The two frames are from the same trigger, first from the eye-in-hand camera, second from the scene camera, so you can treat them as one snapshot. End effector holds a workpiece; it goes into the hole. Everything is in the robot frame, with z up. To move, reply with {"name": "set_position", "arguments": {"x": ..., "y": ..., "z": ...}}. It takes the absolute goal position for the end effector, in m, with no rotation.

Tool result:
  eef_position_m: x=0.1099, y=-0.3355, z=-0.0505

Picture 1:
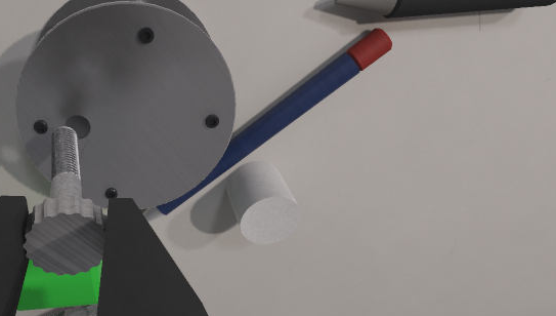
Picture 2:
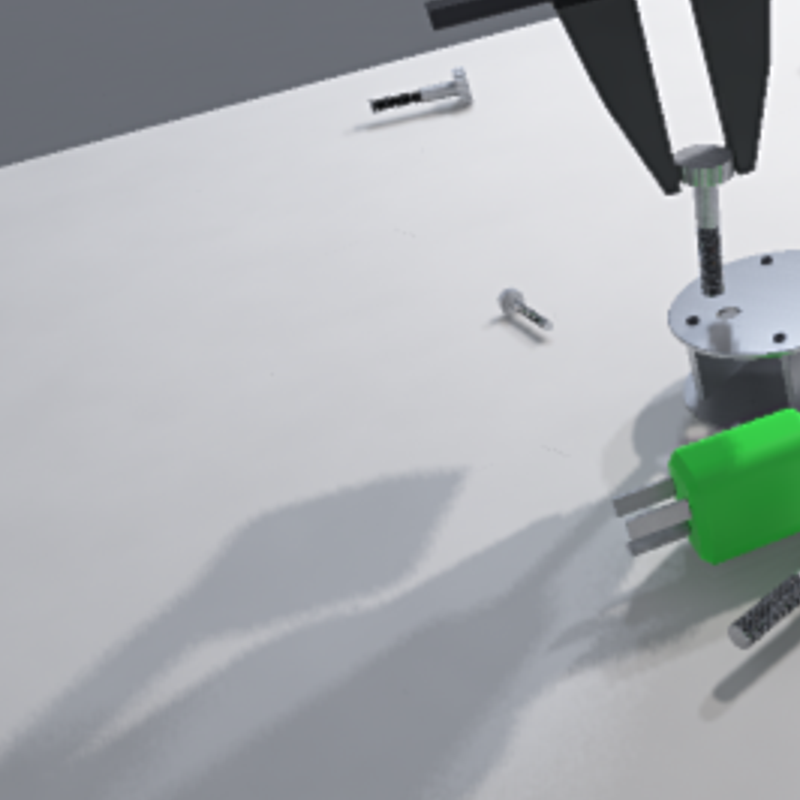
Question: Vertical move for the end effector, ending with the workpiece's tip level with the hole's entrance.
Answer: {"name": "set_position", "arguments": {"x": 0.1099, "y": -0.3355, "z": -0.0591}}

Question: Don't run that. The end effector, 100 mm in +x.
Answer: {"name": "set_position", "arguments": {"x": 0.2099, "y": -0.3355, "z": -0.0505}}
